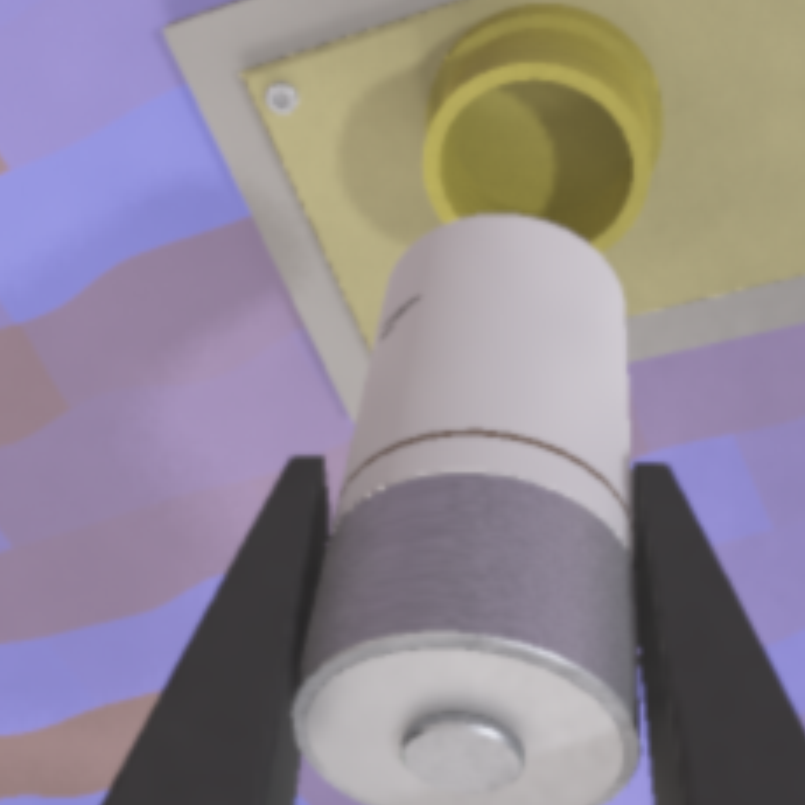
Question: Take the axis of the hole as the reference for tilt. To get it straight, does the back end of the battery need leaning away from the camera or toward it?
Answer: Toward the camera

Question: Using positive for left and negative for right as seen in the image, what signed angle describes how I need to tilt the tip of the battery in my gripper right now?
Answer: -3°

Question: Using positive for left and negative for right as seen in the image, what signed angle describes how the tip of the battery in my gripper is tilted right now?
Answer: 3°

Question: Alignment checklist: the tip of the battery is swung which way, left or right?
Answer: left

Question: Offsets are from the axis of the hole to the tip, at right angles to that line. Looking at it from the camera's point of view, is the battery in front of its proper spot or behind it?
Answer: front

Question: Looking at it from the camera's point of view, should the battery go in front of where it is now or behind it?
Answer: behind
